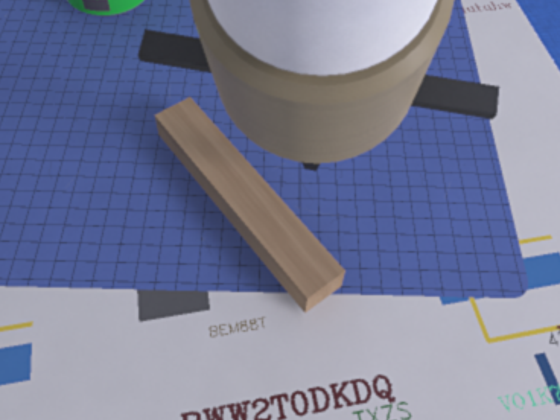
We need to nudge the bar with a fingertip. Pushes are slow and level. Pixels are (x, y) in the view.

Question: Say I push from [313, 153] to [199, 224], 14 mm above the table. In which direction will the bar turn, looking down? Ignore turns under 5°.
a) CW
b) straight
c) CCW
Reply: a
